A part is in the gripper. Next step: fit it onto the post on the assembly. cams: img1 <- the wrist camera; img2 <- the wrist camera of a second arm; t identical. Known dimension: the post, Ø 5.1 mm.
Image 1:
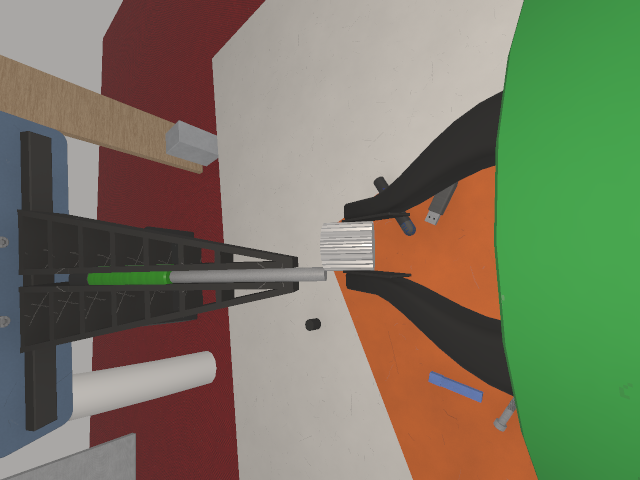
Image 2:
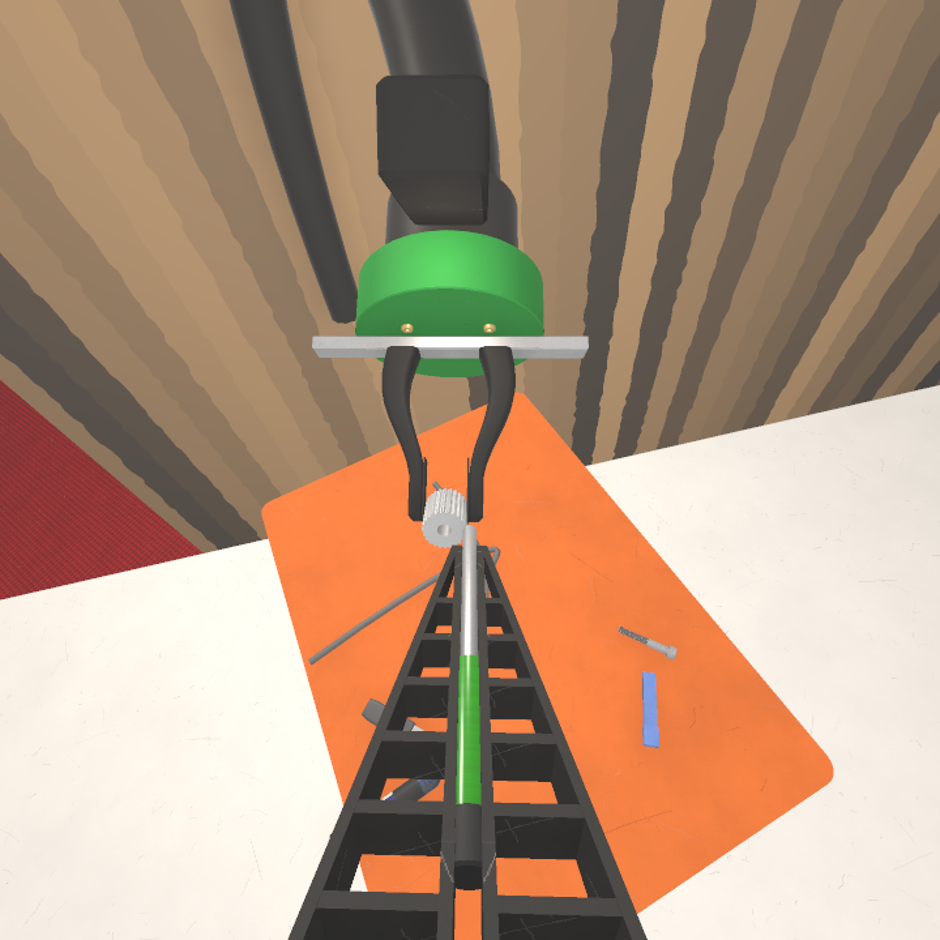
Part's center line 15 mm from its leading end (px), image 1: (367, 245)
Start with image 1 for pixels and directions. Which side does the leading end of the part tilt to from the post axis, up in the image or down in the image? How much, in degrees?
Up, 1°
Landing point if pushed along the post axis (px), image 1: (324, 246)
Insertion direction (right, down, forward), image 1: [-0.97, 0.04, 0.22]
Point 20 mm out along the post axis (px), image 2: (469, 502)
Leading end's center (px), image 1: (325, 246)
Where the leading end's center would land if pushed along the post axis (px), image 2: (444, 530)
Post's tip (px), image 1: (325, 274)
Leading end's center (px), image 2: (444, 530)
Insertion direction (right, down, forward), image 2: [-0.03, 0.48, -0.88]
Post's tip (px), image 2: (469, 530)
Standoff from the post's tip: 0.3 mm
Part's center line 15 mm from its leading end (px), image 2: (446, 508)
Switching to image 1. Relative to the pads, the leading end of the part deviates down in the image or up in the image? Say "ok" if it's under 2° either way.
ok
